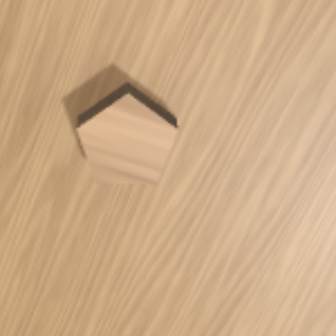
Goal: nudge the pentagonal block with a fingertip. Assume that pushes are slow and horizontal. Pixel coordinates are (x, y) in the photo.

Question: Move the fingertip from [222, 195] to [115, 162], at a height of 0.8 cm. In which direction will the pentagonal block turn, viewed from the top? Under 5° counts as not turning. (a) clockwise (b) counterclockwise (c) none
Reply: a
